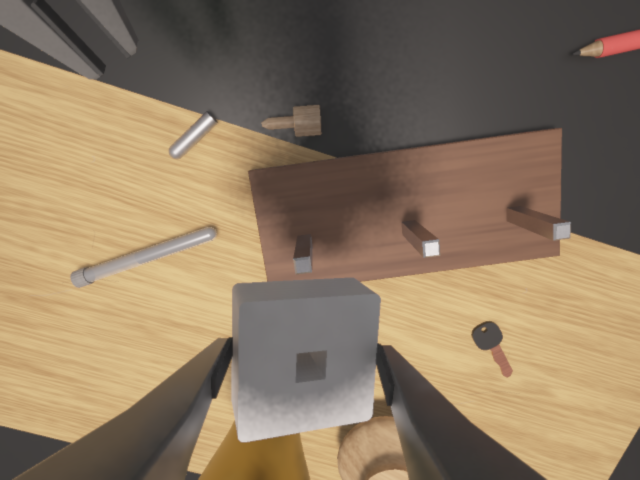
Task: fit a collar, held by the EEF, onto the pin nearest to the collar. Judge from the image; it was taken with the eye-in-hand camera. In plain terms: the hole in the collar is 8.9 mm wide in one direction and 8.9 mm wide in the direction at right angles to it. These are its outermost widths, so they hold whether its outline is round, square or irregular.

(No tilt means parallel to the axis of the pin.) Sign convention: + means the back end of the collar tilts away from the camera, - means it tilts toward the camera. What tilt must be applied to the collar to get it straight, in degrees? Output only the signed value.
+5

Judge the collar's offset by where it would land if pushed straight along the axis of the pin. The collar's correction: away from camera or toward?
Toward the camera.

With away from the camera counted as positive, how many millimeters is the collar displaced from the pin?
2.7 mm

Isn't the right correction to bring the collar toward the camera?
Yes

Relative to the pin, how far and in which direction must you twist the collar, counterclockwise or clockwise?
Twist it 11° counterclockwise.

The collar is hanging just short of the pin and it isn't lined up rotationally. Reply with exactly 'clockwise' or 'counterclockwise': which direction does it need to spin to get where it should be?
counterclockwise

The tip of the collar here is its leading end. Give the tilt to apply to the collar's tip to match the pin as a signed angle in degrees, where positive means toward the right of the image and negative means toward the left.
+17°

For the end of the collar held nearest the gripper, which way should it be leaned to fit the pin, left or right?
left
